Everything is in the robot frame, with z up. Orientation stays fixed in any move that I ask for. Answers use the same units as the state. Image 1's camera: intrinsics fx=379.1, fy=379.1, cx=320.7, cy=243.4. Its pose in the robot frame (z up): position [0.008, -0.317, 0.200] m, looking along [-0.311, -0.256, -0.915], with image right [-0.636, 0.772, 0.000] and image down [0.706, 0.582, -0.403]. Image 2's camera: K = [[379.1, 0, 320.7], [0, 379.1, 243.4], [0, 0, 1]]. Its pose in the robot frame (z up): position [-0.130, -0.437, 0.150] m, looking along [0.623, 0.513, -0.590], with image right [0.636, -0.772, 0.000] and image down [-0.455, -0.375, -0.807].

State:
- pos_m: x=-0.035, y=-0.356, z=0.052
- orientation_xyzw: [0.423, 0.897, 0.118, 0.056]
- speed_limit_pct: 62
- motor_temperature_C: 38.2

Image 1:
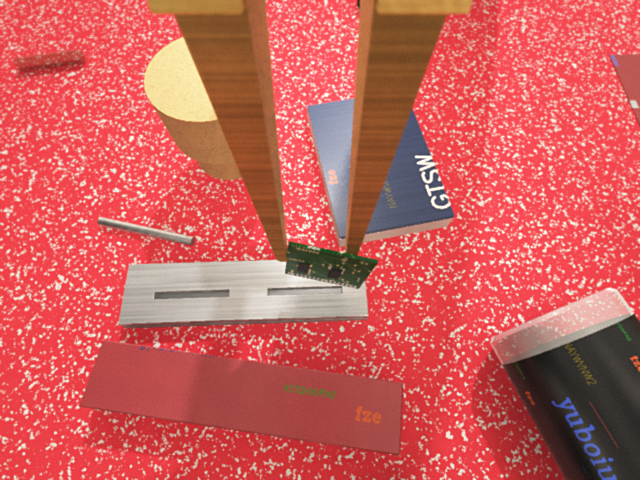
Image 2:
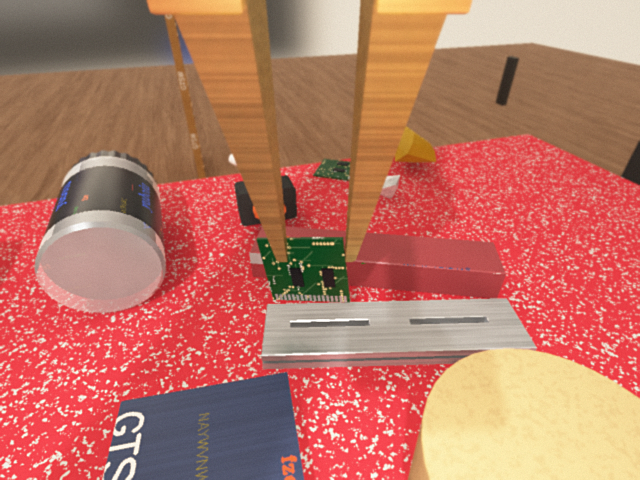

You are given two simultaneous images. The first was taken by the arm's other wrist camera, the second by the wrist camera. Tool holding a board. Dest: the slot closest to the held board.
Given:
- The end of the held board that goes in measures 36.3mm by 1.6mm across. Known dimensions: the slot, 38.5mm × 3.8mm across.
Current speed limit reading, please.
62%
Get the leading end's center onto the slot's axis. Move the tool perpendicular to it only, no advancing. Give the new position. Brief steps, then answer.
Now at x=-0.035, y=-0.356, z=0.052
Move by x=0.006, y=-0.007, z=0.000
x: -0.035 + 0.006 = -0.029
y: -0.356 - 0.007 = -0.363
z: 0.052 + 0.000 = 0.052
=> x=-0.029, y=-0.363, z=0.052
